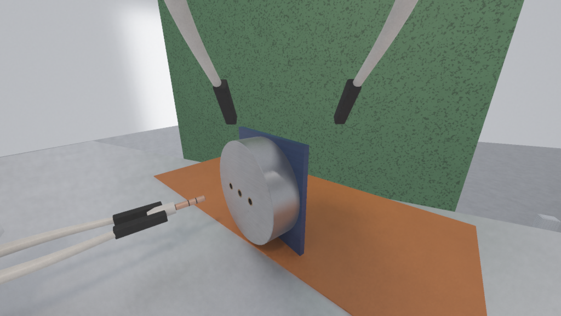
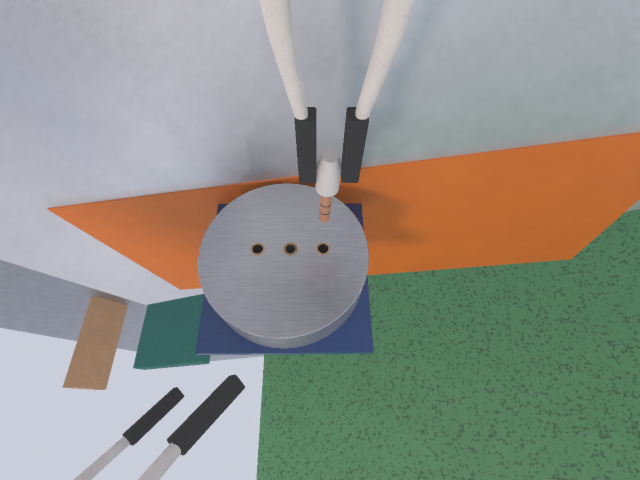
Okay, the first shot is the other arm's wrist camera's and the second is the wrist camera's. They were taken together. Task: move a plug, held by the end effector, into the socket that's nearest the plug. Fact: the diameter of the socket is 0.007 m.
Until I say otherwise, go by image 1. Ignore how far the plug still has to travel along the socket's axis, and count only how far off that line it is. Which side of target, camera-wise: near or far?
Far.

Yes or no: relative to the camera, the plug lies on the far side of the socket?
Yes

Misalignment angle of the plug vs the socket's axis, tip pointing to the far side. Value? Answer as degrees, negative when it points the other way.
-2

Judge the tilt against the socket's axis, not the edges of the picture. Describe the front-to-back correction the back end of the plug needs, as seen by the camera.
Leaning toward the camera
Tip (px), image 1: (205, 197)
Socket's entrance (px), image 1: (230, 186)
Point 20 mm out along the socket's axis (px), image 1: (214, 191)
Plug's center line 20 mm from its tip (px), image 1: (185, 204)
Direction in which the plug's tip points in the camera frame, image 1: [0.80, -0.21, 0.56]
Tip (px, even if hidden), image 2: (324, 219)
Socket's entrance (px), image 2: (323, 248)
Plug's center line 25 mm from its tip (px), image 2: (326, 193)
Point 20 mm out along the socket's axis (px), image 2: (323, 234)
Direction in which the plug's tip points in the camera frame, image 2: [-0.04, 0.48, 0.87]
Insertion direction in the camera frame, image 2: [-0.01, 0.47, 0.88]
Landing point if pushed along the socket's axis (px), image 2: (323, 242)
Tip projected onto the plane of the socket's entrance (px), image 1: (231, 189)
